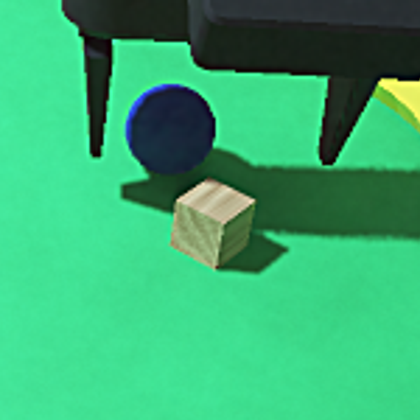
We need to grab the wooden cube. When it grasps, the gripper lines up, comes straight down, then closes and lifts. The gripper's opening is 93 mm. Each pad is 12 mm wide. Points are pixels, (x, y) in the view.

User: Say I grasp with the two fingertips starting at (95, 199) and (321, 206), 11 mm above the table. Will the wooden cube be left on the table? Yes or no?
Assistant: Yes
